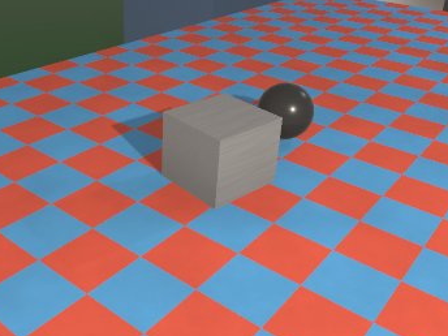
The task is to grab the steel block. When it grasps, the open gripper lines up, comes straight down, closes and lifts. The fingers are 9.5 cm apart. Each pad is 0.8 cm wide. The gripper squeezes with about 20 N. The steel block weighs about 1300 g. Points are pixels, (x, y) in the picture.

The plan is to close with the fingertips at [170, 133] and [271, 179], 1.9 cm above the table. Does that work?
Yes.
